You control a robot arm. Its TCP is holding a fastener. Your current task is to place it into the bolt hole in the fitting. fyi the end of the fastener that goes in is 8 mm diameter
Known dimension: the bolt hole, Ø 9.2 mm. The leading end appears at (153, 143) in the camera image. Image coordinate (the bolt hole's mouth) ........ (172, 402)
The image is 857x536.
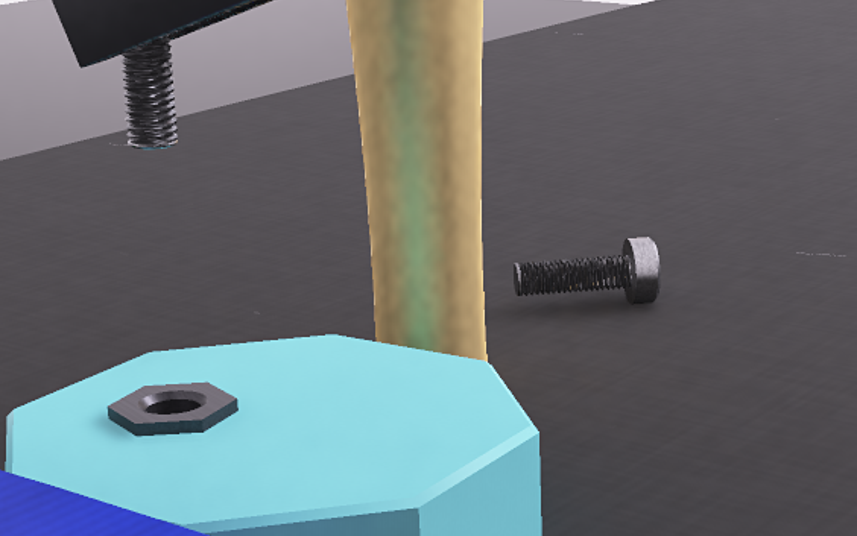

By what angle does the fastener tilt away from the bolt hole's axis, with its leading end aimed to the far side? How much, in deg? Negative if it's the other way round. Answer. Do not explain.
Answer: 2.1
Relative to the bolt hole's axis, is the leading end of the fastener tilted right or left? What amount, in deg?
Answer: left, 1.1°
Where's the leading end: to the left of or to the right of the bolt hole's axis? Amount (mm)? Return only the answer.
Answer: right, 1 mm
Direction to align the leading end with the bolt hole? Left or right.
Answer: left
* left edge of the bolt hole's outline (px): (144, 404)
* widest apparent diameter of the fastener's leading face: 50 px
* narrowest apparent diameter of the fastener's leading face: 12 px
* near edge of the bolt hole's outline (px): (173, 411)
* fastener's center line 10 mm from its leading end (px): (148, 80)
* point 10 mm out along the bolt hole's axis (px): (166, 344)
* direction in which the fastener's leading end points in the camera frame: [-0.01, 0.92, 0.40]
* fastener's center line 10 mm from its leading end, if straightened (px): (146, 79)
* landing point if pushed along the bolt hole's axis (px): (178, 401)
